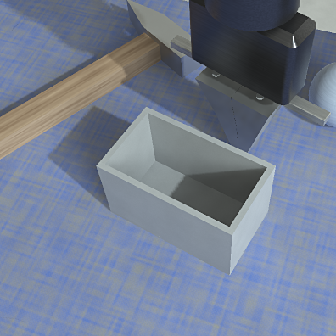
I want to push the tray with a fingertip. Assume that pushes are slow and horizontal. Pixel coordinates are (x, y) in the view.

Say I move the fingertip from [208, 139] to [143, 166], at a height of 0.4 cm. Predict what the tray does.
It slides, and turns counterclockwise by about 30° (seen from above).

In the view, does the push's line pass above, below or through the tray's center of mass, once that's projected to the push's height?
Above it

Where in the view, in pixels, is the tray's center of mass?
[187, 194]
